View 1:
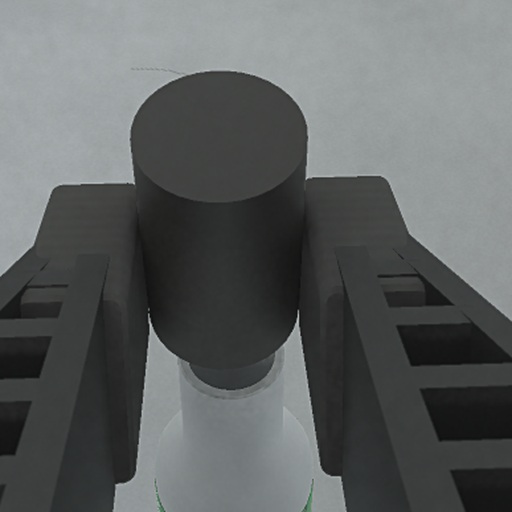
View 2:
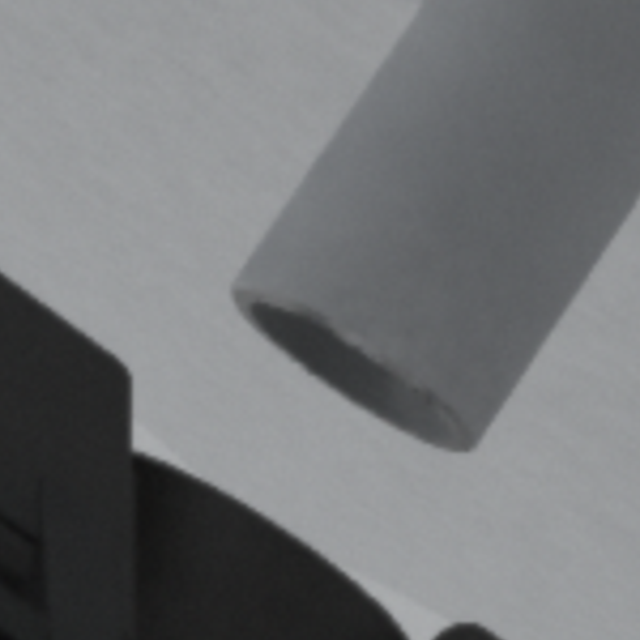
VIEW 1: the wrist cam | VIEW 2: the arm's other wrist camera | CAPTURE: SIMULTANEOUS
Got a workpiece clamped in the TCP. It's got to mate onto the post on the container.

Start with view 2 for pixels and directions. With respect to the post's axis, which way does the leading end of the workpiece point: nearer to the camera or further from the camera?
further
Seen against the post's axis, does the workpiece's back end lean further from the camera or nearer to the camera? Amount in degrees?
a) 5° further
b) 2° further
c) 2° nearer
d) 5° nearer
d
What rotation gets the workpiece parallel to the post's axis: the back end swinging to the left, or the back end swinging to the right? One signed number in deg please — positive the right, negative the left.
-1
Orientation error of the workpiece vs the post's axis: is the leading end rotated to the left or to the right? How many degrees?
left, 1°
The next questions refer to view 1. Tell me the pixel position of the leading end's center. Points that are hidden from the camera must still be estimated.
[223, 305]
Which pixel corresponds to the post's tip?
[231, 353]
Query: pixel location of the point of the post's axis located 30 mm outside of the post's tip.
[227, 181]
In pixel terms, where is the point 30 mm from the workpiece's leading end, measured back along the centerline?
[219, 134]
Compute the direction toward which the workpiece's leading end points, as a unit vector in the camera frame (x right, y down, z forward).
[0.00, 0.68, 0.73]
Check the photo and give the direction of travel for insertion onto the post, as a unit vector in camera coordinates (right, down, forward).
[0.01, 0.74, 0.67]
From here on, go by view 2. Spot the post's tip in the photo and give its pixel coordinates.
[349, 371]
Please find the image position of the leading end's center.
[247, 552]
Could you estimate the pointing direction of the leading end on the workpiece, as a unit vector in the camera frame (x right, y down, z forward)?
[0.53, -0.81, 0.26]
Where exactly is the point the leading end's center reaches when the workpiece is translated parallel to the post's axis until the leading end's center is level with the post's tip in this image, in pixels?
[362, 381]
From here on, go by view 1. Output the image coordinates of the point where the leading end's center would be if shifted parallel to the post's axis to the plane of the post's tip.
[225, 353]
